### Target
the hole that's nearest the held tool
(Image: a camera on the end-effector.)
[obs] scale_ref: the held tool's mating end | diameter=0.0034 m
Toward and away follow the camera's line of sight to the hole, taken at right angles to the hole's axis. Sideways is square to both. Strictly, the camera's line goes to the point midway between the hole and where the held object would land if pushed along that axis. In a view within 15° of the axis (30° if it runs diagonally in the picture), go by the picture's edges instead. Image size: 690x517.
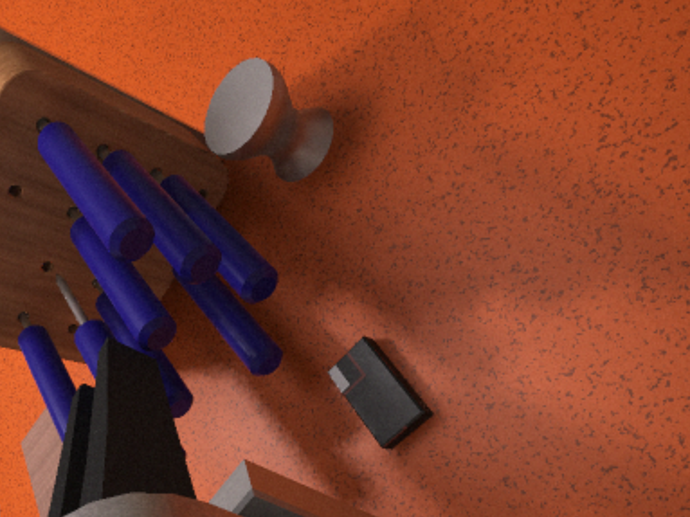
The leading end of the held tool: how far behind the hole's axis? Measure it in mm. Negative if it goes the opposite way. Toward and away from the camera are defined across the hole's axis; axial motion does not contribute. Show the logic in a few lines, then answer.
Tip at (56, 273), hole at (47, 267)
Gap along the axis ≈ 6.1 mm
Pushed straight in, it lands at (51, 264)
Its miss has a component of 0.5 px toward the viewer
Scale that way ≈ 2.28 px/mm
Offset = 0.5 / 2.28 = 0.2 mm
Answer: -0.2
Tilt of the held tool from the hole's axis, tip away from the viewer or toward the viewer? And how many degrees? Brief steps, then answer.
If it were straight, the held tool would be seen about 36° from end-on
It's seen about 33° from end-on
Its back end leans 36 - 33 = 3° toward the viewer, so its tip points away from the viewer
Answer: Away, 3 deg
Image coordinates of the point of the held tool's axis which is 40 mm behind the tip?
(91, 334)
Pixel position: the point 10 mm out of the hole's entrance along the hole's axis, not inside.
(55, 282)
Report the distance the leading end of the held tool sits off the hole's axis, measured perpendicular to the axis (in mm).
1.8 mm
